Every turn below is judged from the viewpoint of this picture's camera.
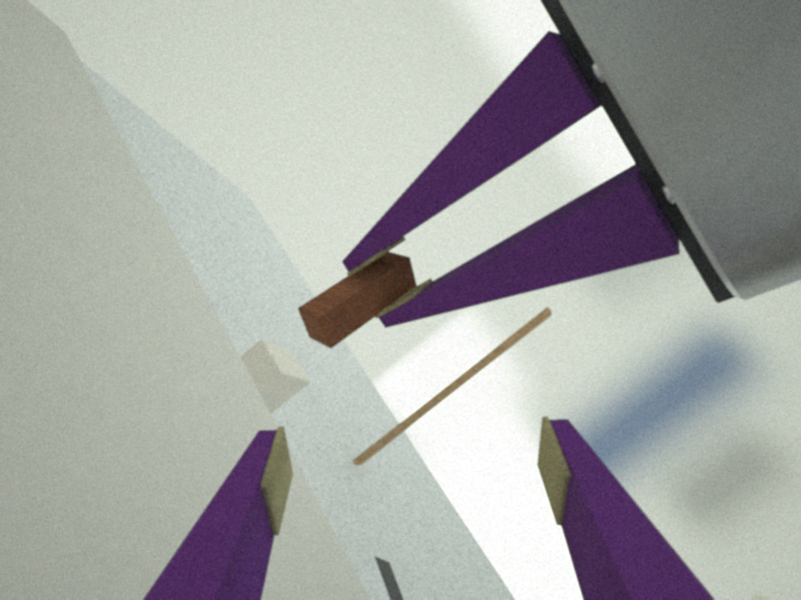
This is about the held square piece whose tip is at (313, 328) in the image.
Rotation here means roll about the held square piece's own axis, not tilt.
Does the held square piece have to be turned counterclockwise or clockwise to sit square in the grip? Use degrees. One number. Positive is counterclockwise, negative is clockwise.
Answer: 31
